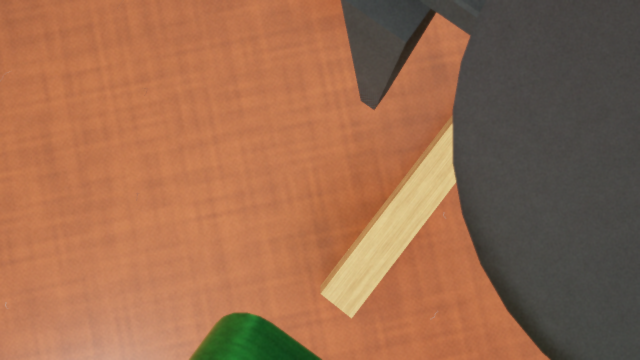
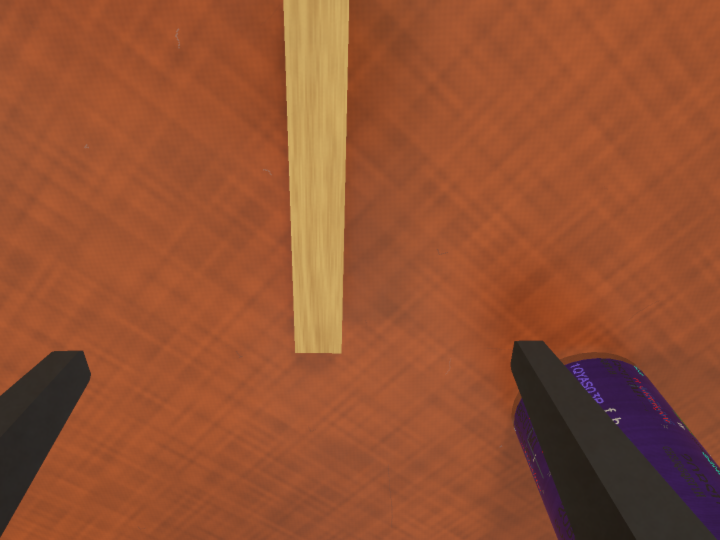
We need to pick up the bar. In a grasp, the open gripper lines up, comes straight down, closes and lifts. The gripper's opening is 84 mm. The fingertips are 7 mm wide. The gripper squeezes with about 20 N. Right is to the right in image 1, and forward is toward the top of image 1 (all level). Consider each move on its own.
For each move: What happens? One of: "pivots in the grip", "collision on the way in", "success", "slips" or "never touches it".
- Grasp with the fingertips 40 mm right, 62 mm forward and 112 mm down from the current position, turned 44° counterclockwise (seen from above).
slips
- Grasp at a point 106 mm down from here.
success
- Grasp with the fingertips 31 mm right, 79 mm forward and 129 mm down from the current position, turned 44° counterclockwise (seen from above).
collision on the way in
